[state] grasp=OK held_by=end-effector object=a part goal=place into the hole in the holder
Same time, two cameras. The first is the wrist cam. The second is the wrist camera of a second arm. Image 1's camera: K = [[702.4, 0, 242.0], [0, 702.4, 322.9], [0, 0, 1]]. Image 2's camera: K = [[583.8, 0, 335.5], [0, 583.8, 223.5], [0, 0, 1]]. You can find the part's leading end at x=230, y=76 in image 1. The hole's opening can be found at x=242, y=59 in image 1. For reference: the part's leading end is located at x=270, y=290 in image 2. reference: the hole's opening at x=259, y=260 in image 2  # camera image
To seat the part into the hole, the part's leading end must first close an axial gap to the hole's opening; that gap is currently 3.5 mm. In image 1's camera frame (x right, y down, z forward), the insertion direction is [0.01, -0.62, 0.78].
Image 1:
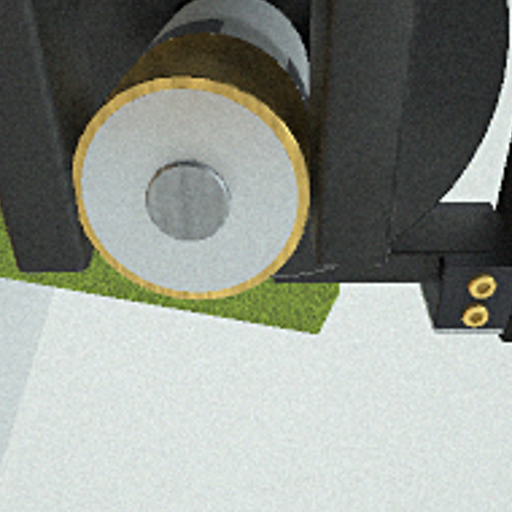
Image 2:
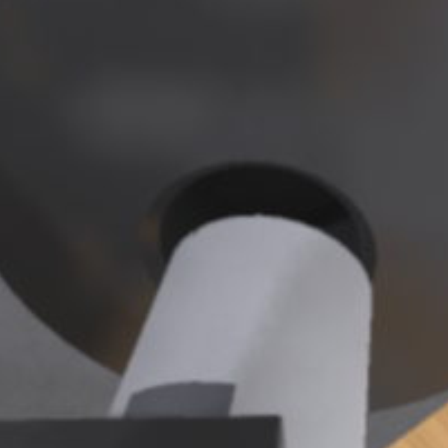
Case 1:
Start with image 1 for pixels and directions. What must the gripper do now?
Swing the part's rear end 4° right and 4° farther from the camera, pivoting on its leading end. Move the part 1.8 mm right and 1.8 mm closer to the camera. Then push it straight in.
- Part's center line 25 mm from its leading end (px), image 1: x=214, y=124
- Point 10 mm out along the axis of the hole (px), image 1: x=241, y=80
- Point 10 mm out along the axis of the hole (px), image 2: x=250, y=317
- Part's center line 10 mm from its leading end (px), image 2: x=256, y=354
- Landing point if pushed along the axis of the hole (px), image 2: x=272, y=271
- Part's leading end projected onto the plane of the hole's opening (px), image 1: x=231, y=69
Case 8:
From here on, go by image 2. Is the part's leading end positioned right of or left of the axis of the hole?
Right
